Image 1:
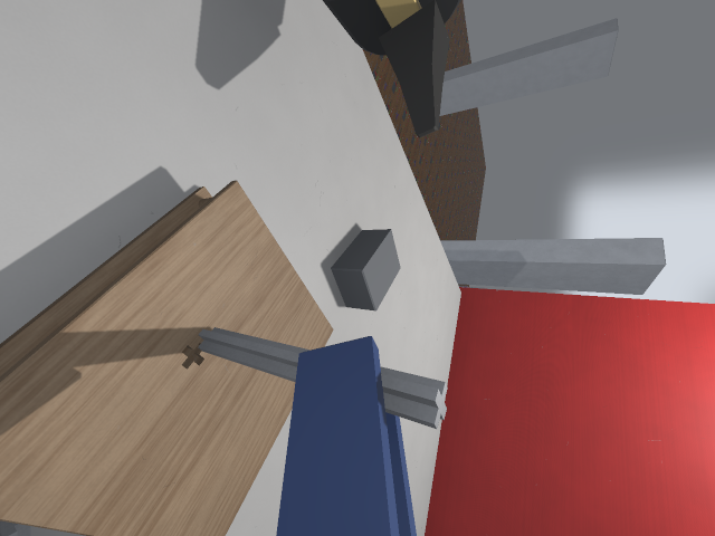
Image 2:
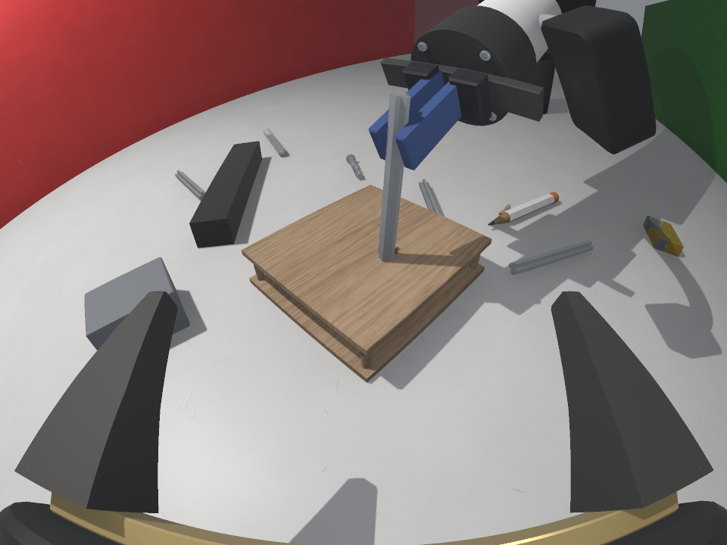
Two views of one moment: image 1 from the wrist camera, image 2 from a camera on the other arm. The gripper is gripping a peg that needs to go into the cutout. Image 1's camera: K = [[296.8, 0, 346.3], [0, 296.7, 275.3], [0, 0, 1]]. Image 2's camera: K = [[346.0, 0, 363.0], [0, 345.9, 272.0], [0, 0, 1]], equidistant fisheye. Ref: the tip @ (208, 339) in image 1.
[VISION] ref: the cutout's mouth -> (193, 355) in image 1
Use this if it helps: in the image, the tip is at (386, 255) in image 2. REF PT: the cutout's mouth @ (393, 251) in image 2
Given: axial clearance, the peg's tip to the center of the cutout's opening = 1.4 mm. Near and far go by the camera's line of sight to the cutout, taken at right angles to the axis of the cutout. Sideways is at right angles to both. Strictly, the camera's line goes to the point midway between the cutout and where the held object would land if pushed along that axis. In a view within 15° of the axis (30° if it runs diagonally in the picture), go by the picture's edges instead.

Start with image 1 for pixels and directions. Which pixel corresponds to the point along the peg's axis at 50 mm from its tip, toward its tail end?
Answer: (317, 369)
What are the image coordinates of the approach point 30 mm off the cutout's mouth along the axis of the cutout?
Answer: (252, 375)
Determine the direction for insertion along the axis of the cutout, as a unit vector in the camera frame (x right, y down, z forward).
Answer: [-0.84, -0.05, 0.53]
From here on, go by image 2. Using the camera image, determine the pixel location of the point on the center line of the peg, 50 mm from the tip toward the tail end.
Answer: (394, 165)
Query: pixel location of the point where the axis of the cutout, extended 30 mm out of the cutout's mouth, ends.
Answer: (396, 201)
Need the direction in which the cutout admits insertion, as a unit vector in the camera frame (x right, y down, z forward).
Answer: [0.01, 0.76, 0.65]
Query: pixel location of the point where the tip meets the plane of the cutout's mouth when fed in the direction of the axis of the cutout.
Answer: (385, 257)
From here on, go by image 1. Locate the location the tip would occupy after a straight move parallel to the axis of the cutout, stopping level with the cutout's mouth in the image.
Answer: (206, 338)
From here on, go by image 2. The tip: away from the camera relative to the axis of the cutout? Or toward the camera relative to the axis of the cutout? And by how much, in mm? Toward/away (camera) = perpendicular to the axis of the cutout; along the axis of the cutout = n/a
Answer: Toward, 6 mm
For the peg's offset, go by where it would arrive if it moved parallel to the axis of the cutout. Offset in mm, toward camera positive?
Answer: 6 mm
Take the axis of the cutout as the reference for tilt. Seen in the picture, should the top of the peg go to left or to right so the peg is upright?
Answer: left
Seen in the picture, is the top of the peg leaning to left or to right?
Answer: right
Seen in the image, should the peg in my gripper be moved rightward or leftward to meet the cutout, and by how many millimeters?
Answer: Rightward, 4 mm
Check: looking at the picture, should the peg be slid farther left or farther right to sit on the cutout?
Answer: Farther right
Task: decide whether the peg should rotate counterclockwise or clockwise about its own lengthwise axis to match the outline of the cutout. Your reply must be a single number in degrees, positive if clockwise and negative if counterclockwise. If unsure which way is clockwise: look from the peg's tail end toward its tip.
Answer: -0.1
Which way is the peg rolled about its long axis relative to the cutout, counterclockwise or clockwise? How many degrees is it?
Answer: Clockwise, 0.1°
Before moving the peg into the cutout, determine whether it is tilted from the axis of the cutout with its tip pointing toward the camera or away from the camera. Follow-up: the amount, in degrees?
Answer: Away, 0.5°
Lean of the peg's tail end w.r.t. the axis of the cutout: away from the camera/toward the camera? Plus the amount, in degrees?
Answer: Toward, 0.5°
